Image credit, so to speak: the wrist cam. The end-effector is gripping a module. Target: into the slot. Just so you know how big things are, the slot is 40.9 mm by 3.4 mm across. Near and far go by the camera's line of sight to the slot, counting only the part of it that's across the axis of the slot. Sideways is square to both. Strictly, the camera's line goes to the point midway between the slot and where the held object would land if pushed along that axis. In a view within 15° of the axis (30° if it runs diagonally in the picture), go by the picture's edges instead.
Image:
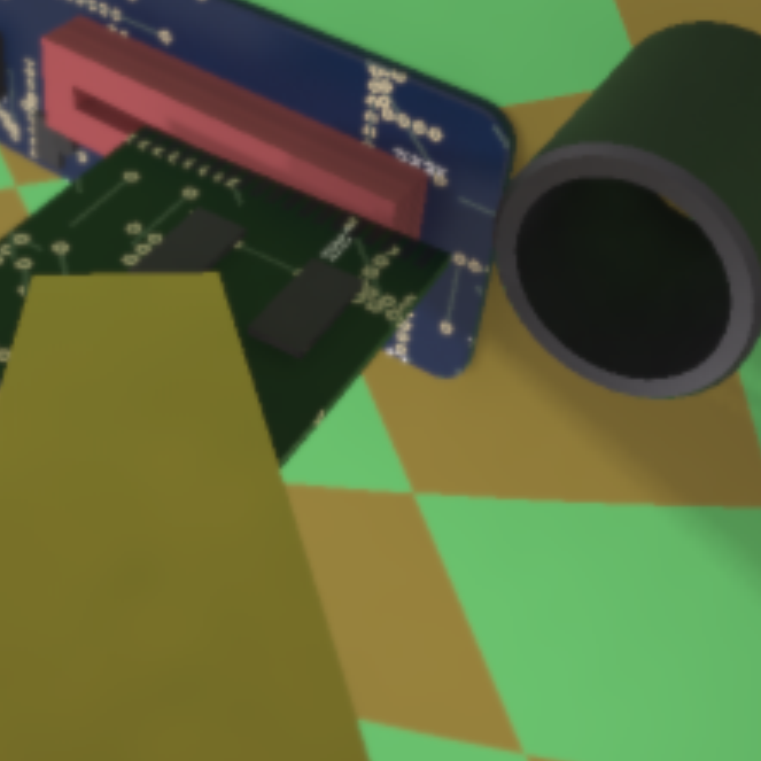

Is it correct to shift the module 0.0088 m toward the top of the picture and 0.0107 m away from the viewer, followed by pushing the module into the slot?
No. Tilt the module's tail end 3 deg toward the top of the picture and 2 deg away from the viewer, pivoting on its leading end. Then make that move, and push it straight in.
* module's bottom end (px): (290, 190)
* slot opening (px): (202, 161)
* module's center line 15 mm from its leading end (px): (213, 265)
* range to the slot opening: 15.5 cm
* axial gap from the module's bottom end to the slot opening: 0.0015 m
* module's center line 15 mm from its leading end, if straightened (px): (205, 260)
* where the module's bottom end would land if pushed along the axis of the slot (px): (298, 184)
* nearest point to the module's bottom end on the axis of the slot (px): (194, 167)
